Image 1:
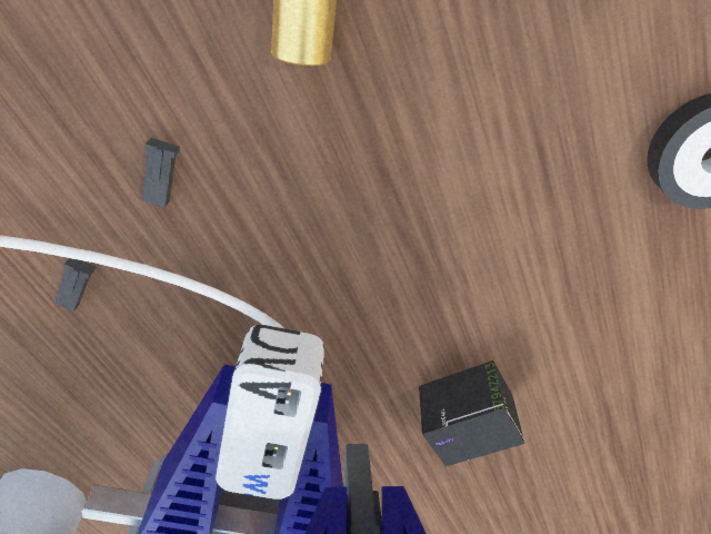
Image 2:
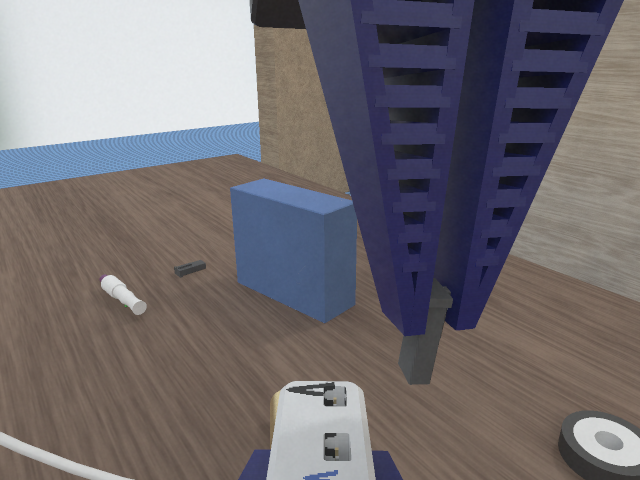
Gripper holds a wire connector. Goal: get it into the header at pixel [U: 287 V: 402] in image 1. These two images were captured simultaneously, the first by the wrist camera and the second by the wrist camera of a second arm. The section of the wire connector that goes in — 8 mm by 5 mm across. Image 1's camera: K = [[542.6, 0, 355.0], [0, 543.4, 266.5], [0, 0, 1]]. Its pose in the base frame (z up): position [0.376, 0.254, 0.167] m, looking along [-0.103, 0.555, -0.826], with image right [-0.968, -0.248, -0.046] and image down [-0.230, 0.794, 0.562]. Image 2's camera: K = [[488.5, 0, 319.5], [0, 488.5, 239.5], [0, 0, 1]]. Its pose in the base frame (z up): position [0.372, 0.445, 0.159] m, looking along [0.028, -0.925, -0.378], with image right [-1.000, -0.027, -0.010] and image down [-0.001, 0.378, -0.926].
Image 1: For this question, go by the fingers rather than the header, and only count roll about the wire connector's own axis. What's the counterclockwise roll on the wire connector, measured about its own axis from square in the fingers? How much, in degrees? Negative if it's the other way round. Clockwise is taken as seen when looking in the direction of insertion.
-5
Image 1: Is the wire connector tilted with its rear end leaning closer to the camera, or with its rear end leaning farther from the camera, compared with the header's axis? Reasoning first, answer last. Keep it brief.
Tip at (355, 454)
10 mm back along its center line: (359, 494)
If it were straight, that would be at (355, 491)
The difference has a component of 3.8 px farther from the camera
At about 3.34 px/mm, that's 3.8 / 3.34 = 1.1 mm
Its rear end leans asin(1.1 / 10) = 6° that way, so its tip points closer to the camera
Final answer: Farther
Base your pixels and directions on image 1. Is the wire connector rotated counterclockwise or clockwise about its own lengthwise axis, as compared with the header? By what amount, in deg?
Counterclockwise, 10°
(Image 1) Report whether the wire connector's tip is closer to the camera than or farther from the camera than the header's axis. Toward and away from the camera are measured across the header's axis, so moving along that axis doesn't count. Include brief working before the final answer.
Image 1: tip at (355, 454), header at (287, 402)
Image 2: tip at (413, 374), header at (335, 396)
Let g be the gap along the axis, d the offset away from image 1's camera, and s the offset to the right in image 1
s ≈ 16.5 mm
In image 1 it looks 9.1 mm out along the axis: 0.67 g + 0.74 d - 0.07 s = 9.1
In image 2 it looks 5.1 mm out along the axis: 0.84 g - 0.53 d + 0.1 s = 5.1
Solving: g = 8.2 mm, d = 6.5 mm
Final answer: Farther
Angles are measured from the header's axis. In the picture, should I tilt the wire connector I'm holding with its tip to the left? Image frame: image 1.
No
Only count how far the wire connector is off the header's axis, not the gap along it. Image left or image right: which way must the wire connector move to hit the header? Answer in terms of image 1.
Image left
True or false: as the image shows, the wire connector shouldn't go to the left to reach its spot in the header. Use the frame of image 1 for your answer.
False
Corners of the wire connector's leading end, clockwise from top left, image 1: (345, 443), (368, 442), (365, 465), (343, 465)
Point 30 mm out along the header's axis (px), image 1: (268, 514)
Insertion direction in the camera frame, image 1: [0.00, -0.46, 0.89]
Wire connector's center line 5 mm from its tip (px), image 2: (417, 355)
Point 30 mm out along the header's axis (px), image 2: (337, 275)
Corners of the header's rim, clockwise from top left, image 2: (323, 386), (345, 386), (347, 406), (323, 406)
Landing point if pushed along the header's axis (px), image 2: (411, 406)
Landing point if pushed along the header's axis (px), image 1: (355, 427)
